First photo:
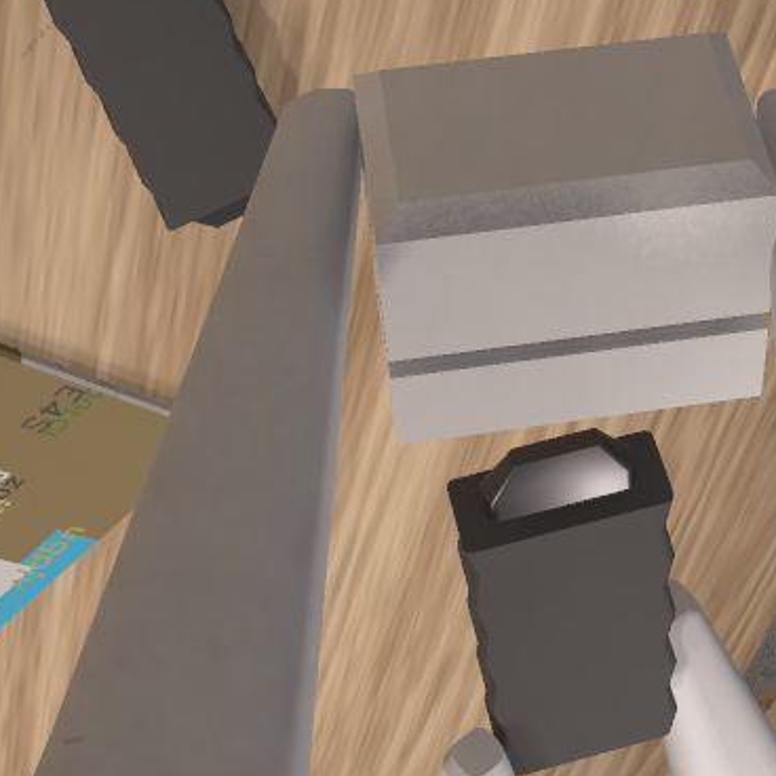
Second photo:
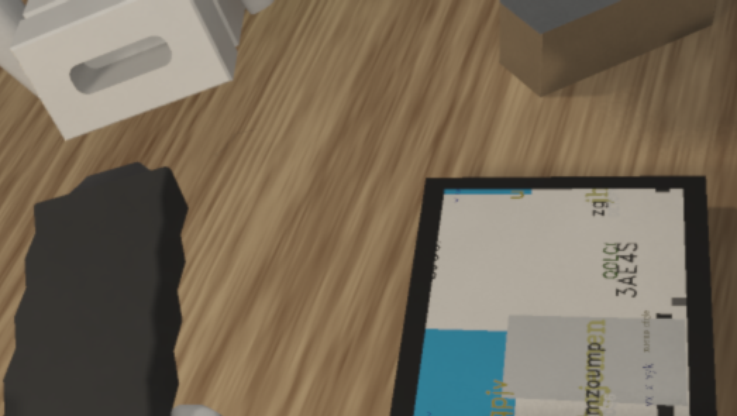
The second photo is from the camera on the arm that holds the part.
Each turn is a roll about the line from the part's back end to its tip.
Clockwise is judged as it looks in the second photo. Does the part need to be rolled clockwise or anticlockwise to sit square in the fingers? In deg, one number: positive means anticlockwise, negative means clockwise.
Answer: -23
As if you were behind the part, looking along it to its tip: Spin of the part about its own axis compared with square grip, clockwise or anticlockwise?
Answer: anticlockwise
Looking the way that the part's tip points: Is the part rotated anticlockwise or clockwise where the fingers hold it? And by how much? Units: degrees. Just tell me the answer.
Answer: anticlockwise, 23°
